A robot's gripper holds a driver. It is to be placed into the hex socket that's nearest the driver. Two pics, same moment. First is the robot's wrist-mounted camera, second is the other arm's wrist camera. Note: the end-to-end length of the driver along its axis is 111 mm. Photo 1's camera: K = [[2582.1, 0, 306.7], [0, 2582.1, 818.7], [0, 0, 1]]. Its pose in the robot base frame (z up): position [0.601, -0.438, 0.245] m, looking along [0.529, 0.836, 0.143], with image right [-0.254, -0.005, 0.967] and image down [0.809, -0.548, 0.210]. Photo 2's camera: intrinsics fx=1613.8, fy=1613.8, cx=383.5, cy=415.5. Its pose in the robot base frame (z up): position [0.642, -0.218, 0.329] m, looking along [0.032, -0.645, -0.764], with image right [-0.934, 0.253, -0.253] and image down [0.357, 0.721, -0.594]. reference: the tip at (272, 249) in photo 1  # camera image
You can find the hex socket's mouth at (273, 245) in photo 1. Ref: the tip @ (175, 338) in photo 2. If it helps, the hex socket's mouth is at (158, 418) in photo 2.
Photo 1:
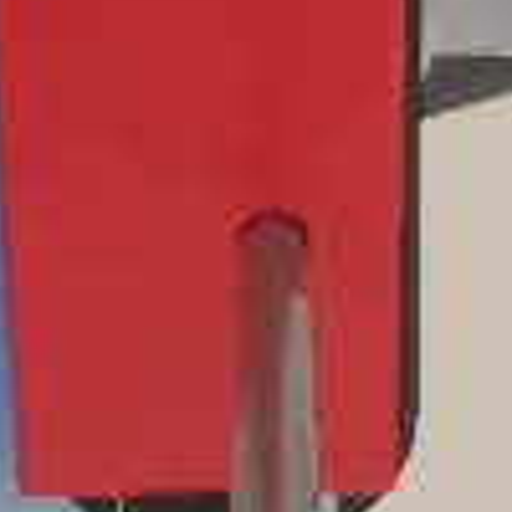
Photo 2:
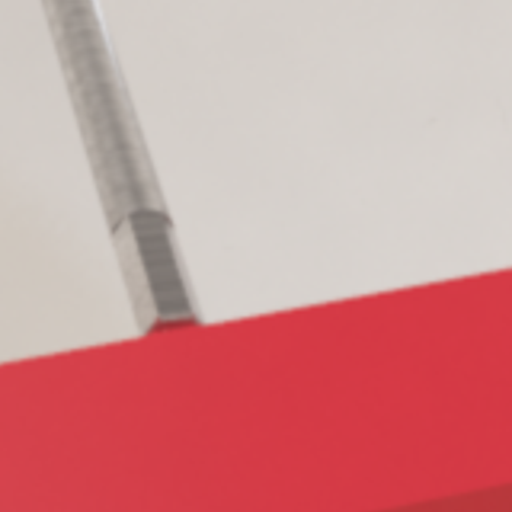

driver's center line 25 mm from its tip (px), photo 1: (273, 443)
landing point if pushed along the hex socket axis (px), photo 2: (194, 412)
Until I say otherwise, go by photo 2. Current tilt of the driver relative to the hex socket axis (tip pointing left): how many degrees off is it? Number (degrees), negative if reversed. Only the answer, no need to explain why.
-2
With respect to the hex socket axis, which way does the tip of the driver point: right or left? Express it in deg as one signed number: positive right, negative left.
2
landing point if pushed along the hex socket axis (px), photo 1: (272, 212)
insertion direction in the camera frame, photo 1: [-0.02, -0.55, 0.83]
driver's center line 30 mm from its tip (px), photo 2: (88, 59)
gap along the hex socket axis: 6 mm
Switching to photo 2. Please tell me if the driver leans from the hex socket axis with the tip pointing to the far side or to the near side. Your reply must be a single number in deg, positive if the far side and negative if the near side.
0
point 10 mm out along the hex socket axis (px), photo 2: (131, 303)
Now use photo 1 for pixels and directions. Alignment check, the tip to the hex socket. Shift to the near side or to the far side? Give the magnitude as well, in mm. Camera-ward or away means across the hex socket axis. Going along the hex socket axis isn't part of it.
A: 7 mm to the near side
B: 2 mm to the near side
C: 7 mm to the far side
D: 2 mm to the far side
D
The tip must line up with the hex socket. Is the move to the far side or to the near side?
far side
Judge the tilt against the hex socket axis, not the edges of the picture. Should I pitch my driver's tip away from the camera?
Yes.
